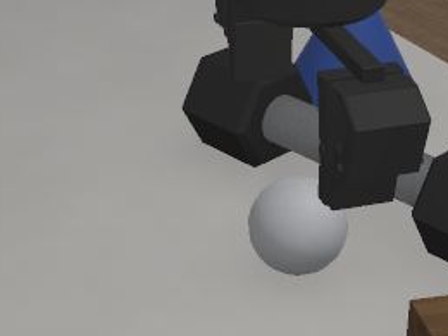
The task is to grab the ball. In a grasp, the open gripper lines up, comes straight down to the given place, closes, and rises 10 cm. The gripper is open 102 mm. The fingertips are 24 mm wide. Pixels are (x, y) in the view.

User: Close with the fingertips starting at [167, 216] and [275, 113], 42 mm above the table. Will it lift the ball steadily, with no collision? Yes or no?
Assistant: No
